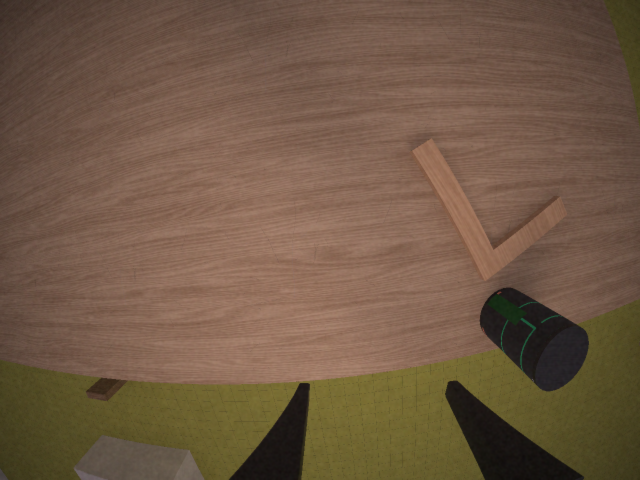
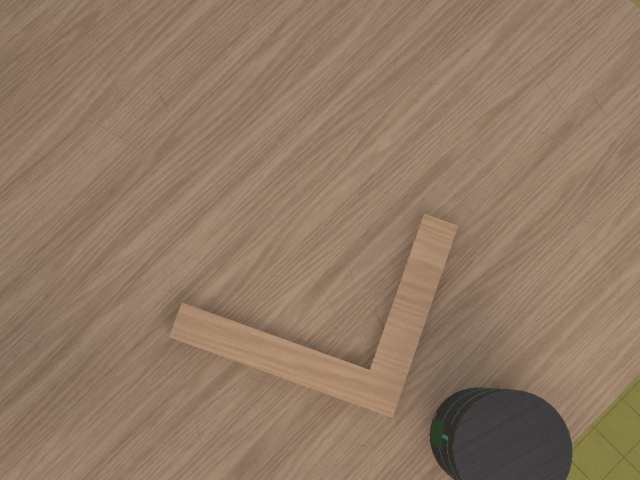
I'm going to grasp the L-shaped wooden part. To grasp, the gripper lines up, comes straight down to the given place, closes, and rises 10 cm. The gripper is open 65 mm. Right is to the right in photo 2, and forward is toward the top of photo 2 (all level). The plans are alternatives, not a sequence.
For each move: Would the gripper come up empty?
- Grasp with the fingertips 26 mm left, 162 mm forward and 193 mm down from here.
Yes.
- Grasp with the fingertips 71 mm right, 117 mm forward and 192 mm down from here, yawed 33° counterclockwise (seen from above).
No.
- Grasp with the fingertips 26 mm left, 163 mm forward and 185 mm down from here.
Yes.
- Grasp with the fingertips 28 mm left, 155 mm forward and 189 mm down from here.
Yes.
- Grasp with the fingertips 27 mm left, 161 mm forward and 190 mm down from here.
Yes.
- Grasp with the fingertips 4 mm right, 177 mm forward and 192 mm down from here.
Yes.
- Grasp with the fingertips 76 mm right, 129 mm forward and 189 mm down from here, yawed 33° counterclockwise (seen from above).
No.
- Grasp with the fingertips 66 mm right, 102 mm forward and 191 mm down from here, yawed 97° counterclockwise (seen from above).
Yes.
